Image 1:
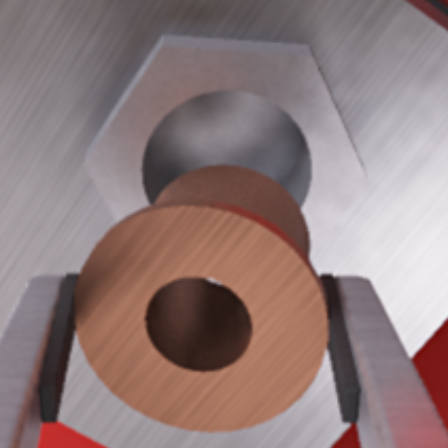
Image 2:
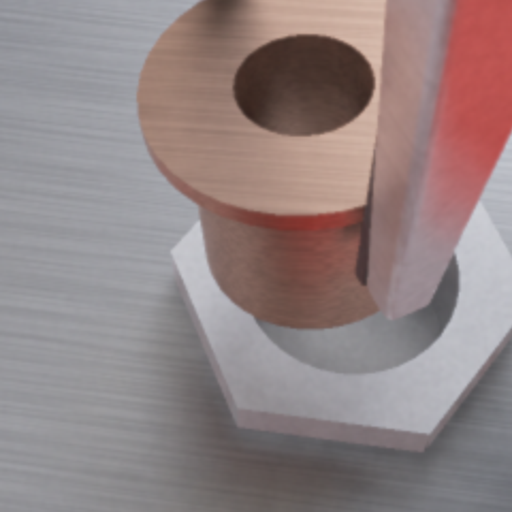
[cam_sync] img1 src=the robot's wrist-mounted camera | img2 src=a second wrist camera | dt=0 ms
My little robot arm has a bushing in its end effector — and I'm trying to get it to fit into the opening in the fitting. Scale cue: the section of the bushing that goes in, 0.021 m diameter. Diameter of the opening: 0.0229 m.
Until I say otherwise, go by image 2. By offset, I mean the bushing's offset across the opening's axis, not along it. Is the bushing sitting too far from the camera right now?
No

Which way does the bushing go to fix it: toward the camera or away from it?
Away from the camera, 2.7 mm.

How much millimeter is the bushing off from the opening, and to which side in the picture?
4.2 mm to the left

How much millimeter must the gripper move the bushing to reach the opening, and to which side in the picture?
4.2 mm to the right

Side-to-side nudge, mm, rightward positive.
4.2 mm

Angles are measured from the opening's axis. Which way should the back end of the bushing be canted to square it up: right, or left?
It should be canted right.

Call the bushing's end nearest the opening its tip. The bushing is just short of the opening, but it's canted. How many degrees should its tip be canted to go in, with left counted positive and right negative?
+5.6°

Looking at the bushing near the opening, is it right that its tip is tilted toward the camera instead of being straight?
Yes
